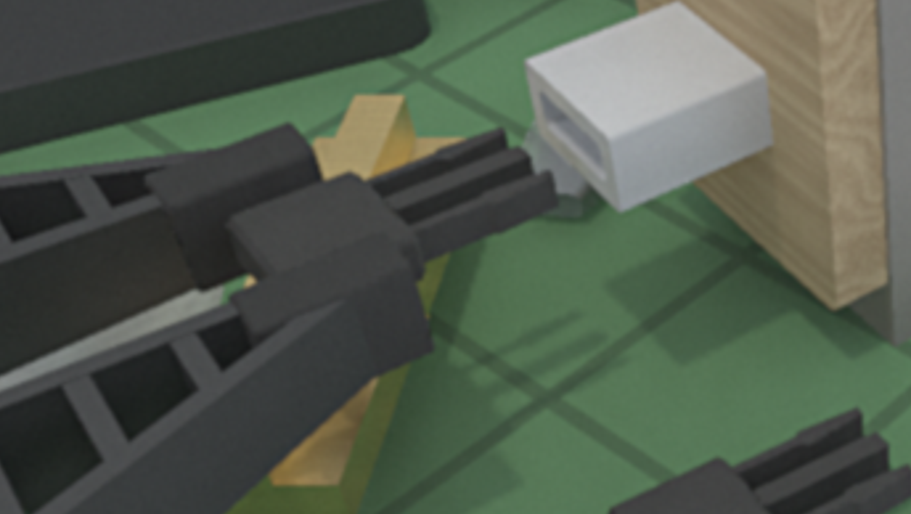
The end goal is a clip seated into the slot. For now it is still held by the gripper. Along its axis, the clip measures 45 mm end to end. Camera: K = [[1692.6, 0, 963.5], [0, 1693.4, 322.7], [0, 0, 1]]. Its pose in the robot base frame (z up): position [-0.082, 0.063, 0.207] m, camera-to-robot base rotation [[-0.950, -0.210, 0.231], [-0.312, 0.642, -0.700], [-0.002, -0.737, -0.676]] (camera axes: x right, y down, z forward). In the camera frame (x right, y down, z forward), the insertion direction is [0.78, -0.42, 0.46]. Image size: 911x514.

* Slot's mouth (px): (572,135)
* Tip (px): (529,166)
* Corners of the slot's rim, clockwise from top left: (538,87), (599,146), (606,184), (546,125)
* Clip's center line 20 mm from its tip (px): (413,213)
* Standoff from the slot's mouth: 7 mm
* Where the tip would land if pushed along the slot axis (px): (570,148)
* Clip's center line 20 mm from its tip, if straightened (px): (413,214)
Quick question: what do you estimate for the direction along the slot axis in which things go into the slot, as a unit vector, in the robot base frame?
[-0.55, -0.83, 0.00]
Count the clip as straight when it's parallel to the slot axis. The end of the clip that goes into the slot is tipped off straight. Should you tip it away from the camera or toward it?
toward
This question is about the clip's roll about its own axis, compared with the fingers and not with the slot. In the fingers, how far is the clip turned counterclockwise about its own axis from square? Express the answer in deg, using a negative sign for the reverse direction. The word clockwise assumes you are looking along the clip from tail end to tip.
1
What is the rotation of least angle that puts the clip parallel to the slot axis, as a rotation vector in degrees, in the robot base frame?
[-2, 1, -1]
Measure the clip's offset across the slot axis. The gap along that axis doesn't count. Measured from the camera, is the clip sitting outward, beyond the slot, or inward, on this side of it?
Outward
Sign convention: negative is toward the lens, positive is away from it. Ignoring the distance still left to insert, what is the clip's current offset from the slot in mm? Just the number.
3
